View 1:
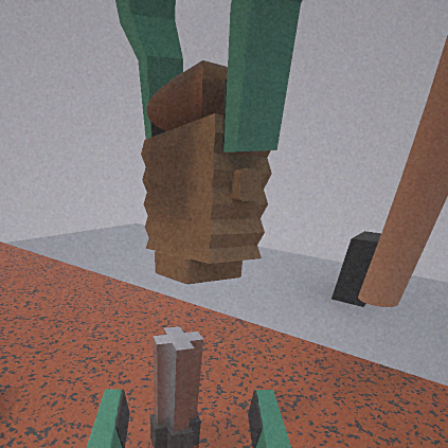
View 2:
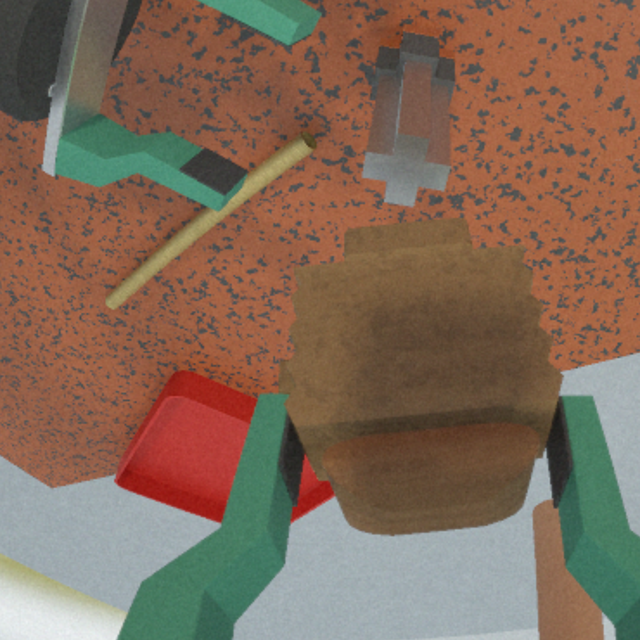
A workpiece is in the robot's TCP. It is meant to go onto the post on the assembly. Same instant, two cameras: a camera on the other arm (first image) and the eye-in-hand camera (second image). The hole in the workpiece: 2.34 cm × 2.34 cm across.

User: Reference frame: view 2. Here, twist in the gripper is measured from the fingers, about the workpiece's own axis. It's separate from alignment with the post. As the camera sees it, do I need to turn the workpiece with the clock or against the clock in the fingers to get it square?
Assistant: with

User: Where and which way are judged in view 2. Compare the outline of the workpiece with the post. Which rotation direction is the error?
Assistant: Counterclockwise

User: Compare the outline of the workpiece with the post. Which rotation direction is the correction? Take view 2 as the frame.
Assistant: Clockwise

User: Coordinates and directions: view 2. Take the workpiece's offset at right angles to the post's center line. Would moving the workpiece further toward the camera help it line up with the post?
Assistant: Yes

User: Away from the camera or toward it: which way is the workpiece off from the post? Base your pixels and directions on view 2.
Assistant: away

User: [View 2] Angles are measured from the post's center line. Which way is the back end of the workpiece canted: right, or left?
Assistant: It's canted right.

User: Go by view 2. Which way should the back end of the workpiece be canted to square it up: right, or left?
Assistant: It should be canted left.

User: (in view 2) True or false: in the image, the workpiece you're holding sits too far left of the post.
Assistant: False

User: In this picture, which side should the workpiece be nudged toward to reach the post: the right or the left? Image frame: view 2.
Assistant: It should be nudged toward the left.

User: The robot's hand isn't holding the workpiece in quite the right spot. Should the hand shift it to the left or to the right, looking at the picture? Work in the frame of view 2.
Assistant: It should shift it to the left.
